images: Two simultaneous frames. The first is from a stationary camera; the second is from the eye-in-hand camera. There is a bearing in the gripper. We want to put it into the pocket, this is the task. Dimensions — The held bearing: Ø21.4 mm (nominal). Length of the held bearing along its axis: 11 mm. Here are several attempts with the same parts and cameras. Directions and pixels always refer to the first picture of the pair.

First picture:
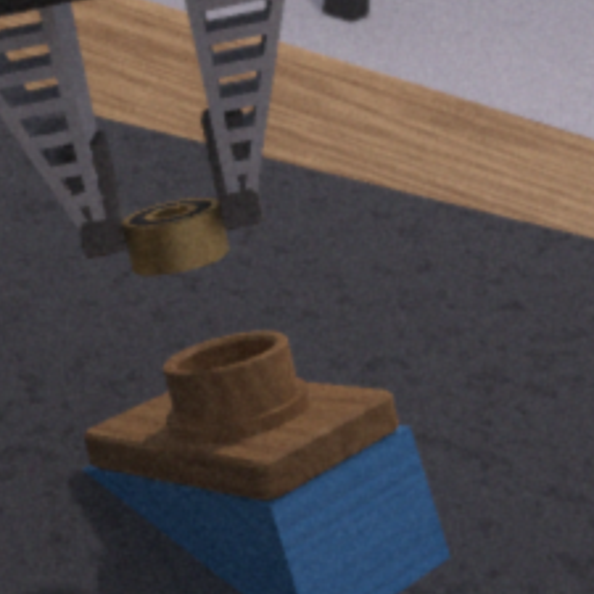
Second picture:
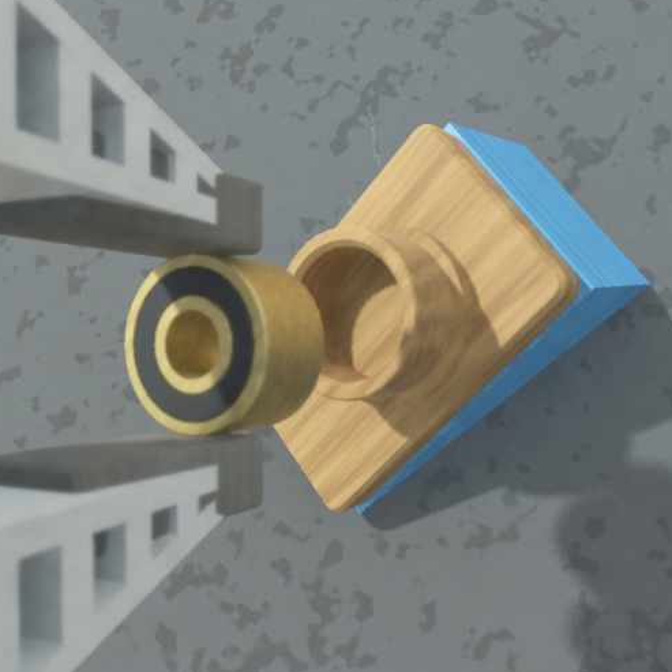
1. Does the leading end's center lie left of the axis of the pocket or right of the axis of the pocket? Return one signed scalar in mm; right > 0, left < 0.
-4.7

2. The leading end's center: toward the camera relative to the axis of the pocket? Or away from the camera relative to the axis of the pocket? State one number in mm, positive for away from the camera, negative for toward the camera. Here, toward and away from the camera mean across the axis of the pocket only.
-3.7

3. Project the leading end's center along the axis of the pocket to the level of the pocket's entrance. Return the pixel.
[204, 361]

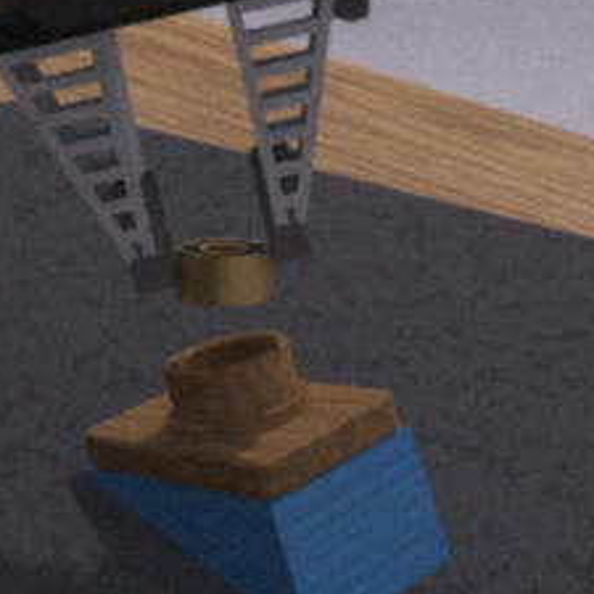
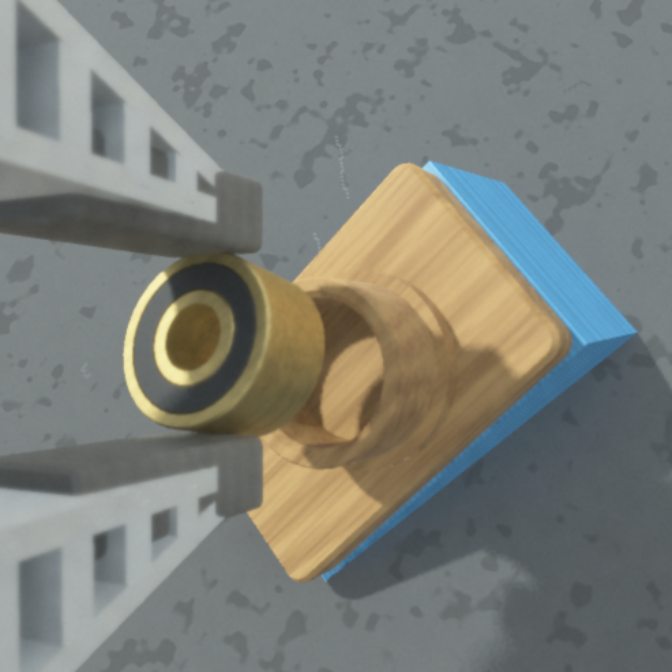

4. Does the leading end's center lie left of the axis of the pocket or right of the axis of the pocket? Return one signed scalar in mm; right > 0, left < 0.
2.7

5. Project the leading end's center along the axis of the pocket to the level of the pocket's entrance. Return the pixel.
[236, 348]

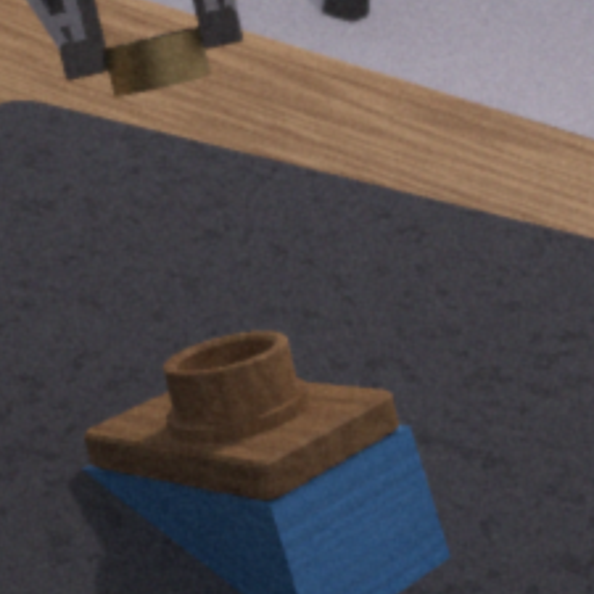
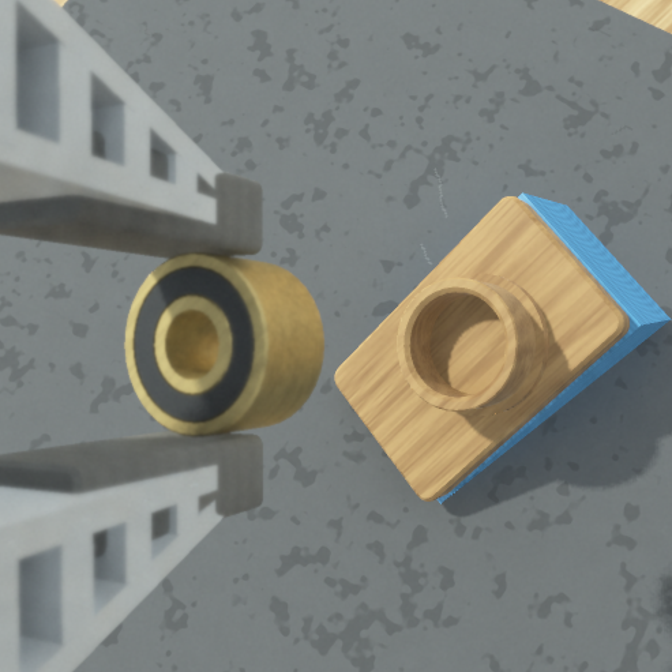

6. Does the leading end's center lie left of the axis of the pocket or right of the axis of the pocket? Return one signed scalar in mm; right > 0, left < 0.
0.0

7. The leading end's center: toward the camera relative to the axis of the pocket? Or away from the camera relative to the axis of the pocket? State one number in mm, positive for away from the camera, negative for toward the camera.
0.0

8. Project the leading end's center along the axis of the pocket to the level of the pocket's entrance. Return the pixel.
[224, 351]
